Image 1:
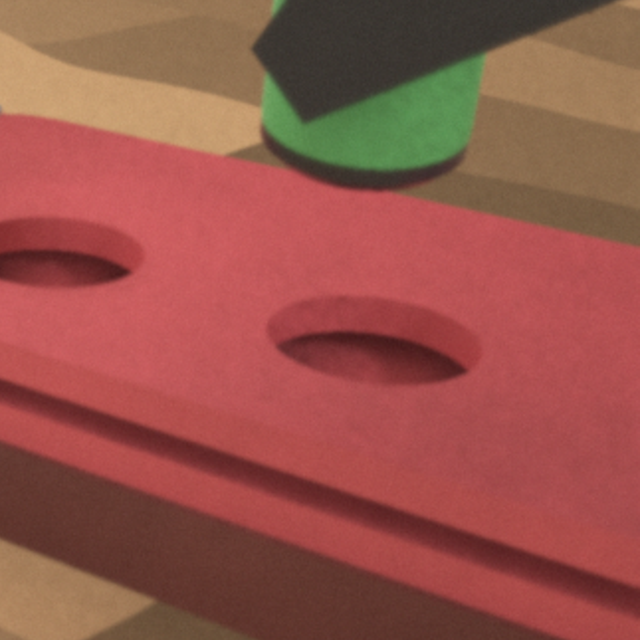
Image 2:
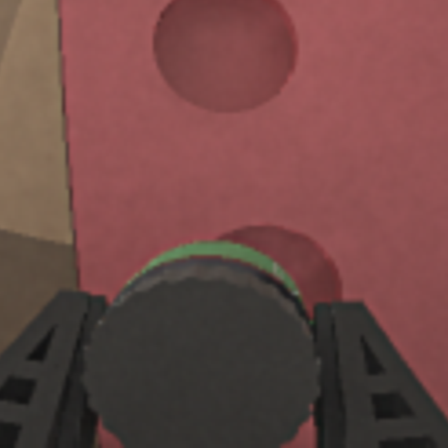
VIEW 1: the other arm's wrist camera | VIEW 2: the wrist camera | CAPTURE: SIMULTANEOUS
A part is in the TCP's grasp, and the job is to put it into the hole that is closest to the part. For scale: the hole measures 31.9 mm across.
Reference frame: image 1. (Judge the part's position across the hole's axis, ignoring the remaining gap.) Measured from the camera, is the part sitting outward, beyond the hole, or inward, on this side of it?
Inward
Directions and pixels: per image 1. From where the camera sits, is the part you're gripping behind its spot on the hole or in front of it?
In front
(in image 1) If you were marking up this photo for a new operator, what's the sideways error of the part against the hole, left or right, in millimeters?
Left, 5 mm
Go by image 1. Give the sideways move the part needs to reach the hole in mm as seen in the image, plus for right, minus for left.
+5 mm
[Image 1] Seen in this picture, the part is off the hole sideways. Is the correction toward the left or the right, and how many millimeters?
Toward the right, 5 mm
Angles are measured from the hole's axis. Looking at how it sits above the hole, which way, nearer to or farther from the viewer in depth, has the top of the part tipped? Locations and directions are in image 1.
Toward the viewer
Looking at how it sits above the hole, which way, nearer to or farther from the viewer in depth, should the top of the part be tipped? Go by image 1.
Away from the viewer
